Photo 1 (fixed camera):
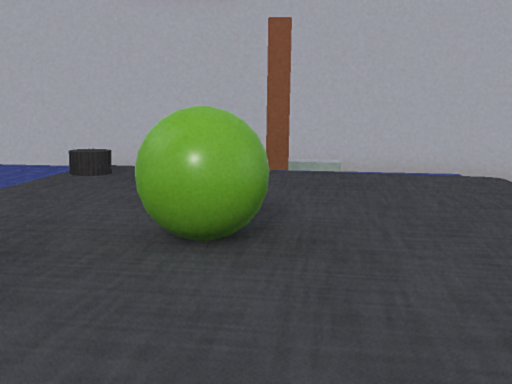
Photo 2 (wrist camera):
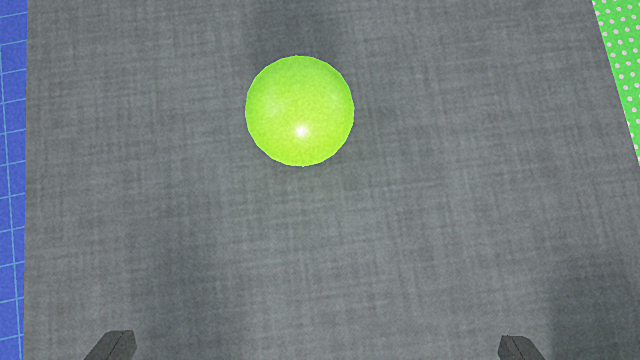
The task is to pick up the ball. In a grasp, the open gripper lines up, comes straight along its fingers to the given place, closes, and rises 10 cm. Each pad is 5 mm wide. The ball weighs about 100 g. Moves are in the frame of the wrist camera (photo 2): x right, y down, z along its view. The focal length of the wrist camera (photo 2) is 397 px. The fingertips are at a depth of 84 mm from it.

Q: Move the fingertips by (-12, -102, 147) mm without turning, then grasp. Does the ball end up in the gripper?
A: No.

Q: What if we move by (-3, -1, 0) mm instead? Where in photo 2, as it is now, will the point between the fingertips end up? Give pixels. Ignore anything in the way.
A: (304, 335)

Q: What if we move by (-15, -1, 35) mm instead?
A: (268, 289)
